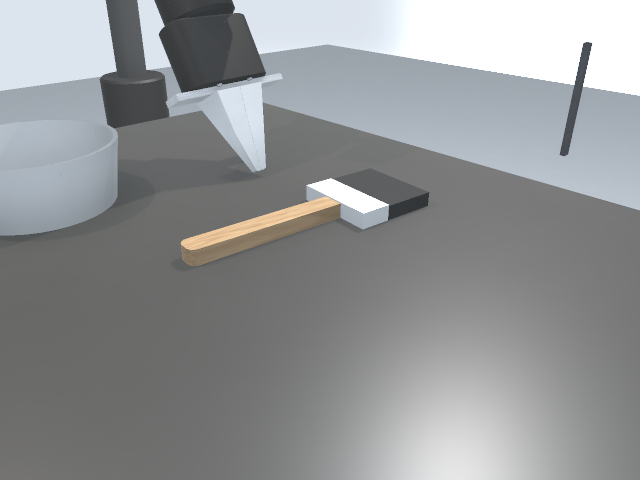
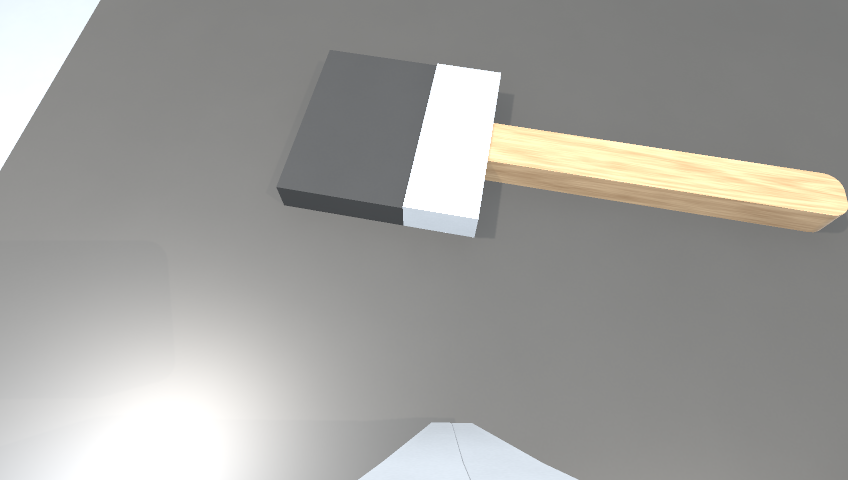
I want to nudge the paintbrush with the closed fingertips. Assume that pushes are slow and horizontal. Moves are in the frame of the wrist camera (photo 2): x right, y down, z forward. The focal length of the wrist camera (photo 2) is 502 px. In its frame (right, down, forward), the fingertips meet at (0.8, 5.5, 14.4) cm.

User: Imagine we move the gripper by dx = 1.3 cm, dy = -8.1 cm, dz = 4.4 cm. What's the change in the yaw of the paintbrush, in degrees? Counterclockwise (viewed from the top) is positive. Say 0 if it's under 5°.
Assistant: 0
